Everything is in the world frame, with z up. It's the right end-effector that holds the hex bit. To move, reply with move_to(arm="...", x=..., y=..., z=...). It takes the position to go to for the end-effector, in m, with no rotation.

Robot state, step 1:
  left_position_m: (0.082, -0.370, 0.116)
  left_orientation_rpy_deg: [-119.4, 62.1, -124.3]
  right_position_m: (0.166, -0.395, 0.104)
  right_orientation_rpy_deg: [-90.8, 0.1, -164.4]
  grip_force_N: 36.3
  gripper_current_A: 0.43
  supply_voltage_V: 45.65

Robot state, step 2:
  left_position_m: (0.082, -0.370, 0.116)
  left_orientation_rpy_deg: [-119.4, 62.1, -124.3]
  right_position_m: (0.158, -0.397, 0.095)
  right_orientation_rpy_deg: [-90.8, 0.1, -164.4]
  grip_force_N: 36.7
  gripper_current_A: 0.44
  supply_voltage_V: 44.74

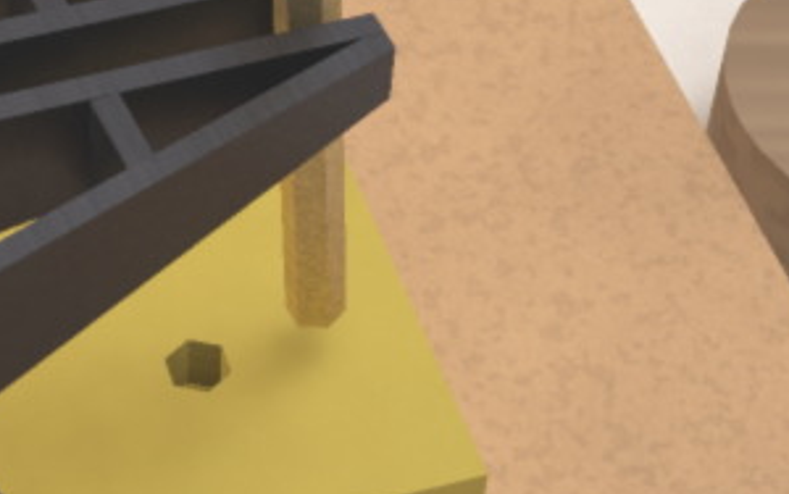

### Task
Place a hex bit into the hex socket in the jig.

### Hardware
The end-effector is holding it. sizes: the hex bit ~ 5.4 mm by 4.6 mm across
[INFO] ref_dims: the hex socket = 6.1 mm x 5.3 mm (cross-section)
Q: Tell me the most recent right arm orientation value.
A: [-90.8, 0.1, -164.4]
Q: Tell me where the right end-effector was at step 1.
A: (0.166, -0.395, 0.104)
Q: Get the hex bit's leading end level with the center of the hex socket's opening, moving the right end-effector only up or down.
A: move_to(arm="right", x=0.158, y=-0.397, z=0.091)
